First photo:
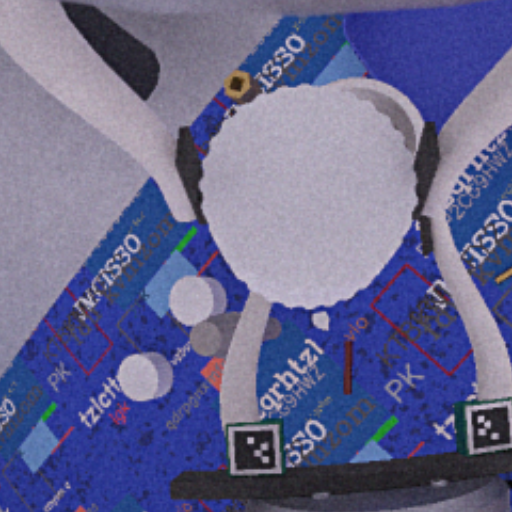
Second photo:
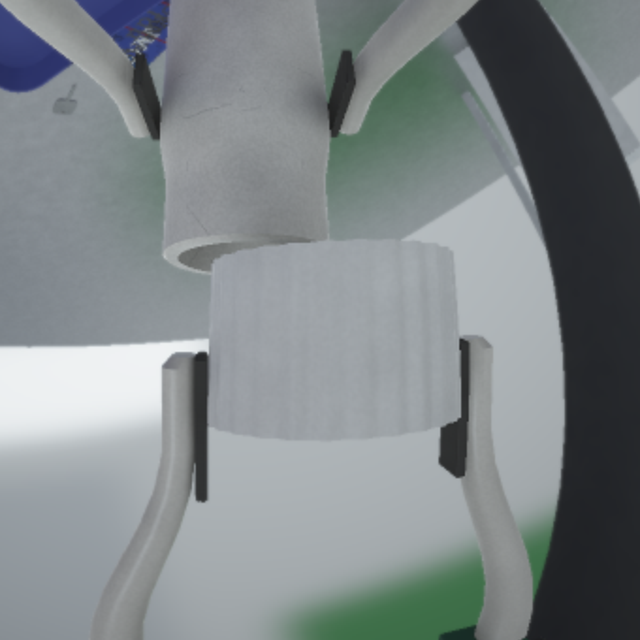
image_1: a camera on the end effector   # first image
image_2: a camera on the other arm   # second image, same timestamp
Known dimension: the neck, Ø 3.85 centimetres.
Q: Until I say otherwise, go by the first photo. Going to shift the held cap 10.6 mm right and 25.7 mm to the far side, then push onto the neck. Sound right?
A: No. Swing the held cap's rear end 4° to the near side, pivoting on its leading end. Then make that move, and guide it straight on.
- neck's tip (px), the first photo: [359, 140]
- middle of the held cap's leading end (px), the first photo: [306, 219]
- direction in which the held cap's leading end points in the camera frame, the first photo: [-0.01, 0.34, 0.94]
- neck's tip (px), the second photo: [246, 260]
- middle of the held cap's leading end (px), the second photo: [332, 265]
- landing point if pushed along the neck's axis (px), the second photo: [330, 230]
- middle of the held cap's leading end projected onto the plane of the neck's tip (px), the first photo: [306, 224]
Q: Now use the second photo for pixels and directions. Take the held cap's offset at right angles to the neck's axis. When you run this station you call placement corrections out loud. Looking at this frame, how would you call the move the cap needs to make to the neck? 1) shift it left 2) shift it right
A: 1
